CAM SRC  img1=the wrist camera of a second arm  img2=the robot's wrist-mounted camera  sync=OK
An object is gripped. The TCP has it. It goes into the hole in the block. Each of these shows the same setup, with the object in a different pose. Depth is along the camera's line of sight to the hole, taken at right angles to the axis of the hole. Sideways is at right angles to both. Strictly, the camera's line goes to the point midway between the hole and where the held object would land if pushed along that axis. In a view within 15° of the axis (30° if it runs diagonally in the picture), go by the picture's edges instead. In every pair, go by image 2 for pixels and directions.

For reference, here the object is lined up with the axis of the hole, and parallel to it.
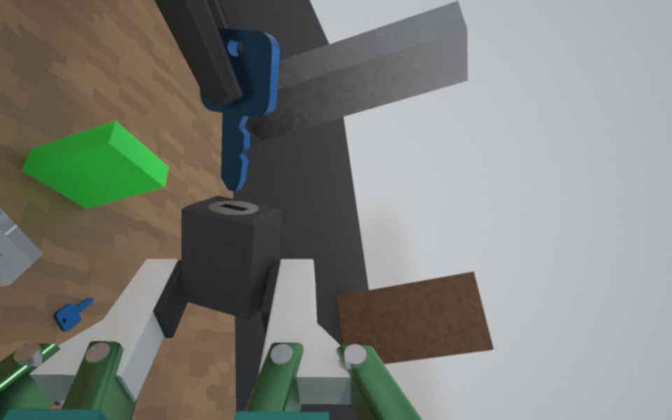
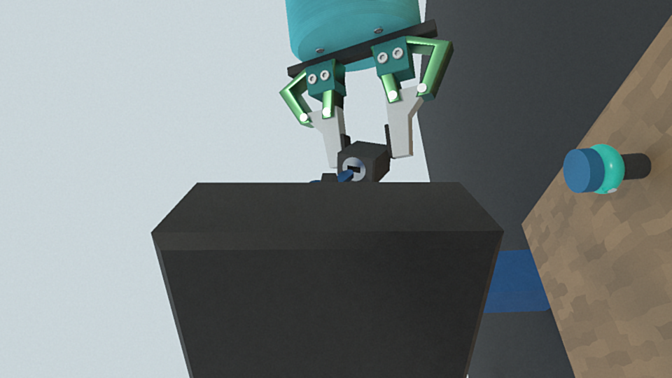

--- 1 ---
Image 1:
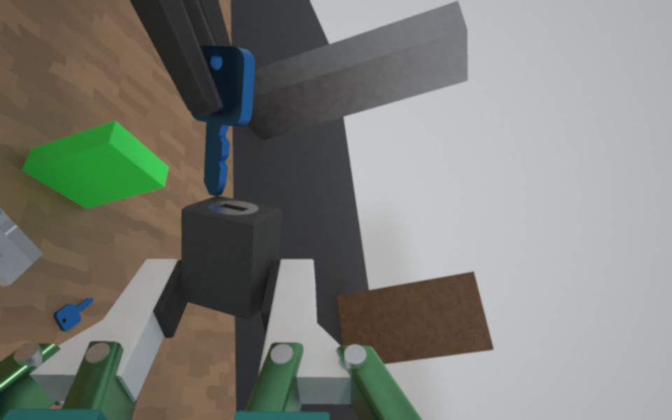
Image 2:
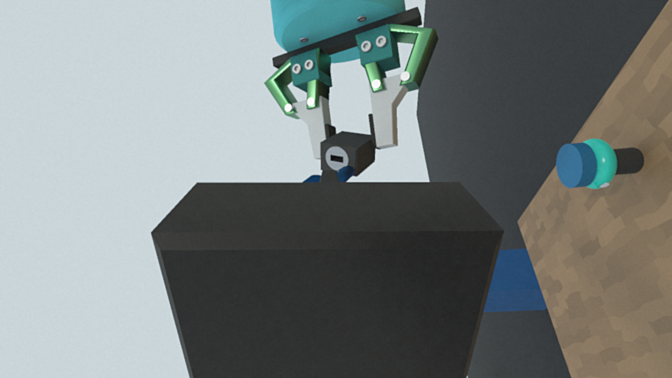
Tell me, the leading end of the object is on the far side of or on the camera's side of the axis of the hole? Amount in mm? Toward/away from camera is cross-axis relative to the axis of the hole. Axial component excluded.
camera's side, 3.9 mm
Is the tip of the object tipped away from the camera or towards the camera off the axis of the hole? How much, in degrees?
towards, 2°
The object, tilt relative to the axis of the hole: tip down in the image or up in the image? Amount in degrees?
up, 2°

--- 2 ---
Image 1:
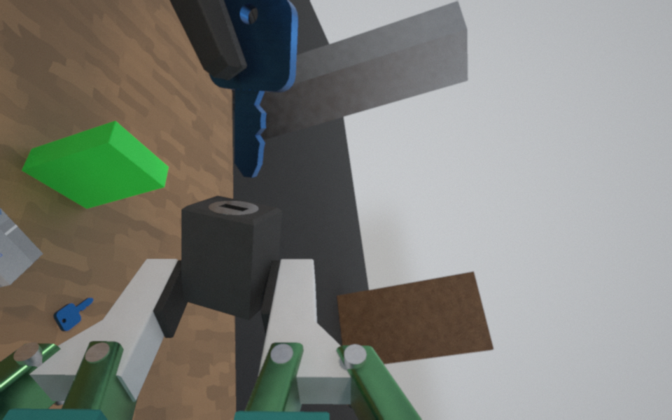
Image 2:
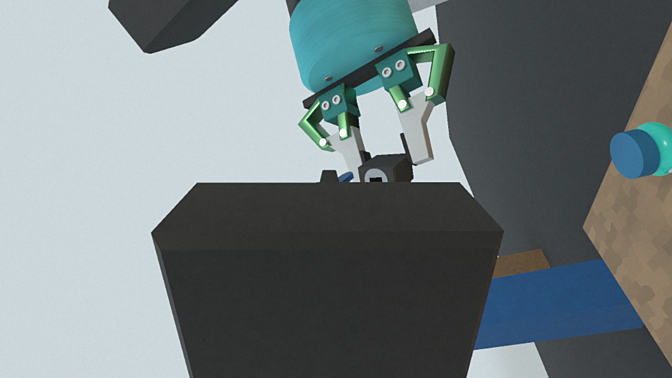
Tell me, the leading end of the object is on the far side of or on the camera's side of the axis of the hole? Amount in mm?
far side, 3.5 mm
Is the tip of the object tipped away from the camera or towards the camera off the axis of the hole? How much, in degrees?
away, 2°
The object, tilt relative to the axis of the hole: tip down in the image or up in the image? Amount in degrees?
up, 3°

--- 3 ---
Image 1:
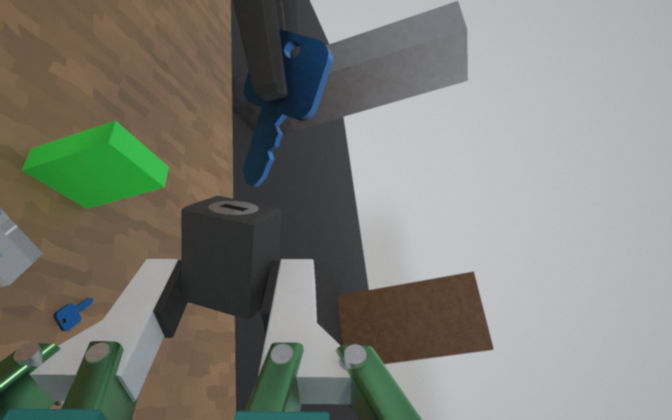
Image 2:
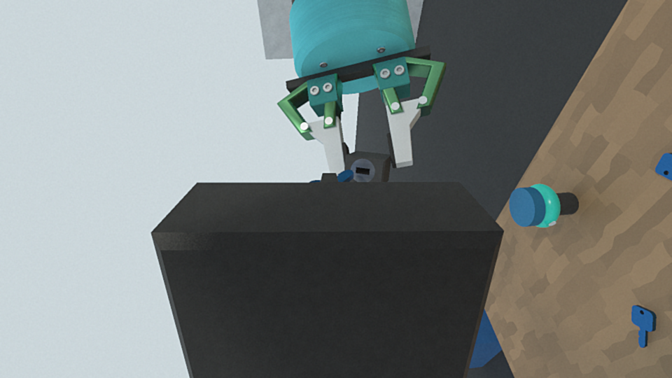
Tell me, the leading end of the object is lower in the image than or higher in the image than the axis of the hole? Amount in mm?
higher, 0.2 mm
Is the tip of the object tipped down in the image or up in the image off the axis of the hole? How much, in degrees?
up, 11°
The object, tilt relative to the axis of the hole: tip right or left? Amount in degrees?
right, 11°

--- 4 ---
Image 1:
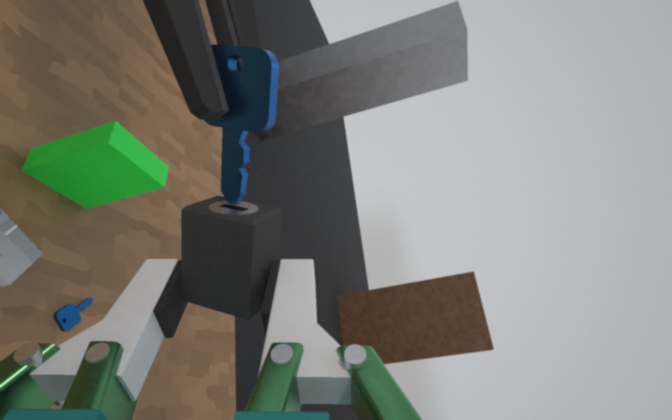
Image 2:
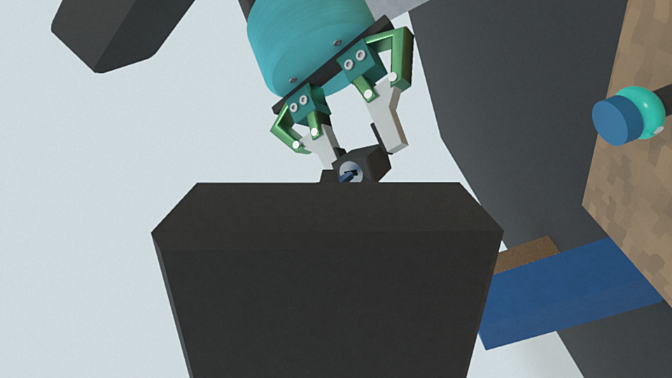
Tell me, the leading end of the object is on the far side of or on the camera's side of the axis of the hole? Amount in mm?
far side, 0.1 mm
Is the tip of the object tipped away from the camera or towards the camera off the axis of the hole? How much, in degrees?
0°
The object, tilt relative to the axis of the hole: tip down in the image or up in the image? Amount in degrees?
0°
